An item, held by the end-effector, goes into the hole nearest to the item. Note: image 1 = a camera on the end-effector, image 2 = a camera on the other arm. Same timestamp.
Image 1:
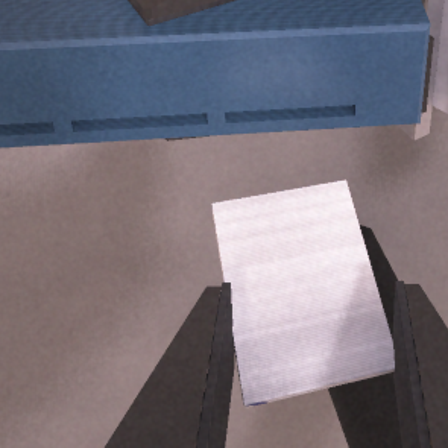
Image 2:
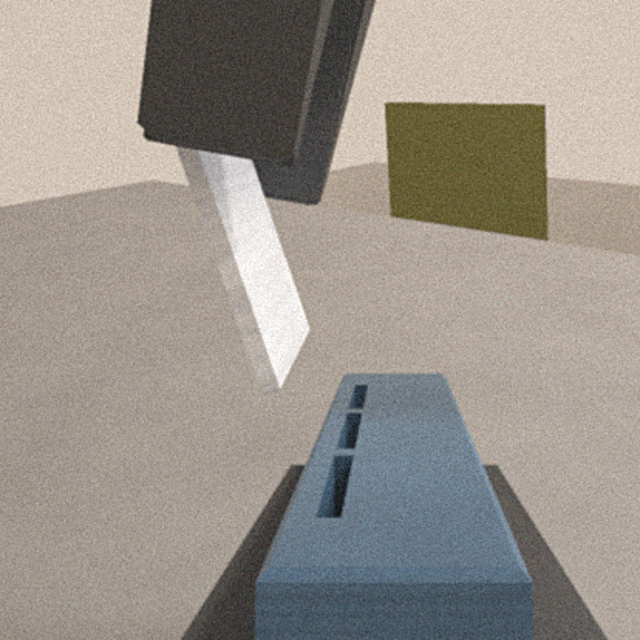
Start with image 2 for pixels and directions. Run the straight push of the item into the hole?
Not yet. Tilt the item's back end 19.3 degrees to the right and 7.1 degrees away from the viewer, pivoting on its leading end. Twist it 2.8 degrees anticlockwise, as seen from its back end. Shift the item 5.9 mm to the right and 3.5 mm toward the viewer. Then push it straight in.

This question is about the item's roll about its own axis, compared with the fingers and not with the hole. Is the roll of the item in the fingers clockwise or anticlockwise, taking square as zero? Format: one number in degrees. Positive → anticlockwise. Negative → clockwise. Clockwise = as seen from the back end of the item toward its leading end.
-6.3
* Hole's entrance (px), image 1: (290, 114)
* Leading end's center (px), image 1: (280, 193)
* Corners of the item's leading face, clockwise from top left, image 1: (211, 202), (345, 179), (344, 184), (211, 208)
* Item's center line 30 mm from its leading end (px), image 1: (320, 373)
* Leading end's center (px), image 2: (289, 358)
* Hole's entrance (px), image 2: (337, 482)
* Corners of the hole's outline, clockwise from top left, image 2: (334, 455), (354, 455), (341, 518), (315, 518)
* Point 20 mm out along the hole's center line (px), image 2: (338, 310)
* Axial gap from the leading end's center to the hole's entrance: 13.9 mm
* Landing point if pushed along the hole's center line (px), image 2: (287, 475)
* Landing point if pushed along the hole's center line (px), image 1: (276, 140)

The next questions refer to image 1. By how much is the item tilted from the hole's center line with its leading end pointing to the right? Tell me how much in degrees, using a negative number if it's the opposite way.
-7.7
